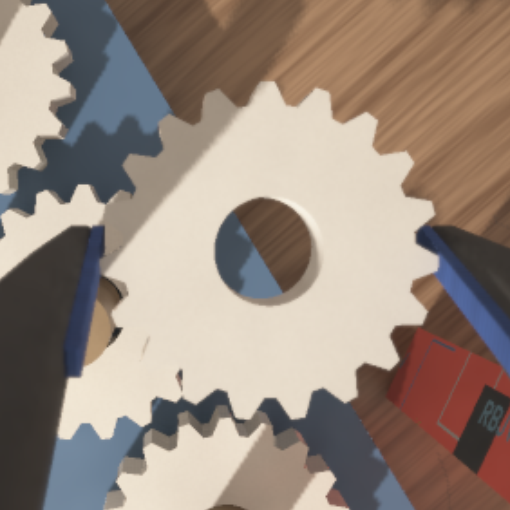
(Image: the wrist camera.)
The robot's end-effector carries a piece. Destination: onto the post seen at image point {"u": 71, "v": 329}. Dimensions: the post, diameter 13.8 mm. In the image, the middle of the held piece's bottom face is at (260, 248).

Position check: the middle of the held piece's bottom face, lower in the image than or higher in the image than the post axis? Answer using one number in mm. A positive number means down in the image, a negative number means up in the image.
-14.7
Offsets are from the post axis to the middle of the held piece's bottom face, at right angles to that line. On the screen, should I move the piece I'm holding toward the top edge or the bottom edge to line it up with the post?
bottom
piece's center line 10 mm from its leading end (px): (268, 250)
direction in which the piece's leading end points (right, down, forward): [0.00, 0.00, 1.00]
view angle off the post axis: 10.5°
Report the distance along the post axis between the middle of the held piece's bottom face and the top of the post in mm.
Unclear when looking along the axis: roughly 4 to 19 mm. A side view would help.
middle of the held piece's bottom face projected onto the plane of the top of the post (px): (256, 246)
